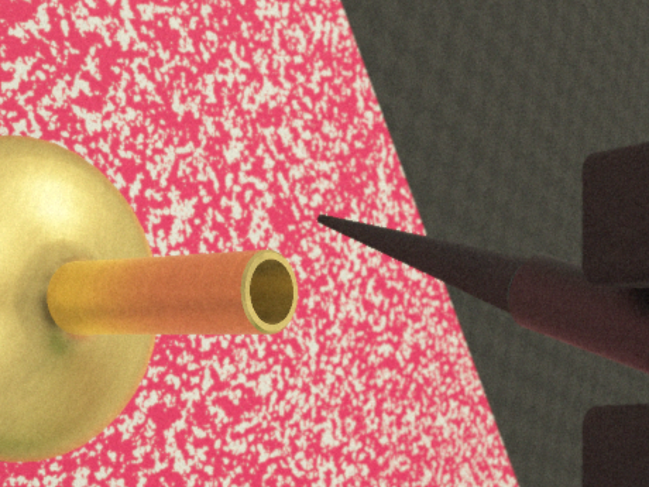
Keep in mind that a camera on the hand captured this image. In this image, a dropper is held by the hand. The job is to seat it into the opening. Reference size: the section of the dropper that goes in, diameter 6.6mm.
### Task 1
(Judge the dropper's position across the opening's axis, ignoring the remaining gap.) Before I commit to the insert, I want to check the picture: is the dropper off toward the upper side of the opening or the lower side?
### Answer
It's off toward the upper side in the picture.
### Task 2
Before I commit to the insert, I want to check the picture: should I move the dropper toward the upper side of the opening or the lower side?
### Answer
Move it toward the lower side in the picture.
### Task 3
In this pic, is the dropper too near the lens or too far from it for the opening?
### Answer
Too far
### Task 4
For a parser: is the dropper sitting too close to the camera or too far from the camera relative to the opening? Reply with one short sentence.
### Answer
It is too far from the camera.
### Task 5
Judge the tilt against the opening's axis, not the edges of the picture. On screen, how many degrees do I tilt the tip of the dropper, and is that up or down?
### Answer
14°, down
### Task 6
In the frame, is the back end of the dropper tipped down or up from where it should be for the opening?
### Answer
down
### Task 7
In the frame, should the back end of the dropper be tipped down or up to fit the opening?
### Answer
up
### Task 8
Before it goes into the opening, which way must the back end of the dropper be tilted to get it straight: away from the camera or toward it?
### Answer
The back end must be tilted 17° away from the camera.
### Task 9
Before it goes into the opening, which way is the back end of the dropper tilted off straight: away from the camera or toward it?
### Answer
The back end is tilted 17° toward the camera.
